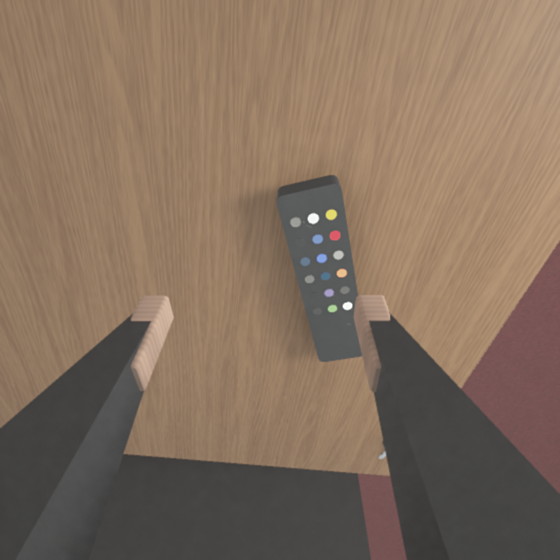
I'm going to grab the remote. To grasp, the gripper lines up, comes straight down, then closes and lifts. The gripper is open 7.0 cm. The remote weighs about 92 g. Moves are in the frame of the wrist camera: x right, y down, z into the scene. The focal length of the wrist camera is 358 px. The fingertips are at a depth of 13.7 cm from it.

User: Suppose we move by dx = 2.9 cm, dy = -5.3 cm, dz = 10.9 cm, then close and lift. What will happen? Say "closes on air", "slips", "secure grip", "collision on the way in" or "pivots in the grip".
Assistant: secure grip
